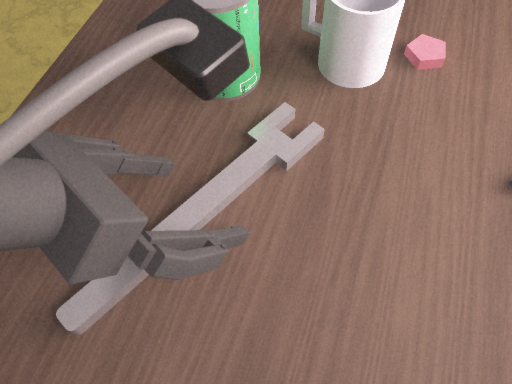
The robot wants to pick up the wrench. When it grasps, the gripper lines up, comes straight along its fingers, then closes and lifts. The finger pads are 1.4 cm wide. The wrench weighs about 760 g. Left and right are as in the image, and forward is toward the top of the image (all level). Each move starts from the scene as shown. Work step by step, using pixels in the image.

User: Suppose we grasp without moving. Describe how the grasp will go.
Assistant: Open fingertips: [172, 170] and [237, 231]
Their height above the table: 1.5 cm
Way in: clear.
The fingers overlap it by 0.4 cm from their tips.
Width at the pads: 2.2 cm
Once gripped, the pads press on it head-on.
Weight: about 760 g
Center of mass: [210, 200]
The pads can hold that.
Answer: It's held firmly, and lifts cleanly.

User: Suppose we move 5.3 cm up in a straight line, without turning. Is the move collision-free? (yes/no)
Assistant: Path of the gripper's tip: [203, 199] to [194, 164]
Height above the table: 1.5 cm to 6.8 cm
Nothing is in the way.
Answer: yes

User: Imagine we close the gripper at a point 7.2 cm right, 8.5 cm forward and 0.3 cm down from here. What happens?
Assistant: Open fingertips: [253, 99] and [318, 147]
Their height above the table: 1.2 cm
Way in: clear.
The fingers overlap it by 0.8 cm from their tips.
Width at the pads: 5.0 cm
Once gripped, the pads press on it head-on.
Weight: about 760 g
Center of mass: [210, 200]
That's more twist than the pads can resist.
Answer: It swings in the fingers, since they grip too far from its center of mass.

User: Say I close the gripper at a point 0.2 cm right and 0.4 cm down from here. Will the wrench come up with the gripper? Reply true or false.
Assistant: Open fingertips: [175, 172] and [241, 233]
Their height above the table: 1.1 cm
Way in: clear.
The fingers overlap it by 0.9 cm from their tips.
Width at the pads: 2.2 cm
Once gripped, the pads press on it head-on.
Weight: about 760 g
Center of mass: [210, 200]
The pads can hold that.
Answer: true

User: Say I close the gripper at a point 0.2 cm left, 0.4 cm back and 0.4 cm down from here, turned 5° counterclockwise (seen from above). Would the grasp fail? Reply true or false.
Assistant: Open fingertips: [167, 179] and [238, 235]
Their height above the table: 1.0 cm
Way in: clear.
The fingers overlap it by 1.0 cm from their tips.
Width at the pads: 2.3 cm
Once gripped, the pads press on it about 5° from head-on.
Weight: about 760 g
Center of mass: [210, 200]
The pads can hold that.
Answer: false

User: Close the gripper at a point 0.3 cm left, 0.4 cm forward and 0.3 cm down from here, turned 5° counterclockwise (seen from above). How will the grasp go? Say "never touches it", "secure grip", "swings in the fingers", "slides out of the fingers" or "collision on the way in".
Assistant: Open fingertips: [167, 171] and [238, 225]
Their height above the table: 1.1 cm
Way in: clear.
The fingers overlap it by 0.9 cm from their tips.
Width at the pads: 2.3 cm
Once gripped, the pads press on it about 5° from head-on.
Weight: about 760 g
Center of mass: [210, 200]
The pads can hold that.
Answer: secure grip
